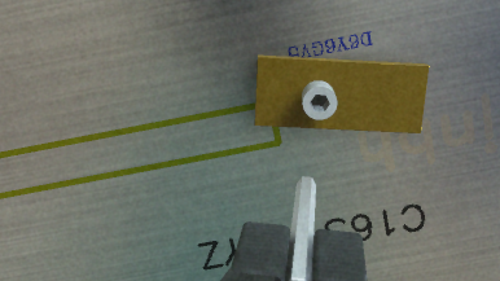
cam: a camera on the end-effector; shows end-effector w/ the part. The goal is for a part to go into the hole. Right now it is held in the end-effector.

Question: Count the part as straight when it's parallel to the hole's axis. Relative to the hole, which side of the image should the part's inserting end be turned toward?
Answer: Left
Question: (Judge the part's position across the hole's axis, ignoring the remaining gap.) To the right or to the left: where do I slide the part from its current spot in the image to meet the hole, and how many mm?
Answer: To the right, 7.6 mm
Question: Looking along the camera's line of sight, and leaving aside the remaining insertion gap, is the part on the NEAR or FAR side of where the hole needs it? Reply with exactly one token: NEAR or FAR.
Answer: FAR
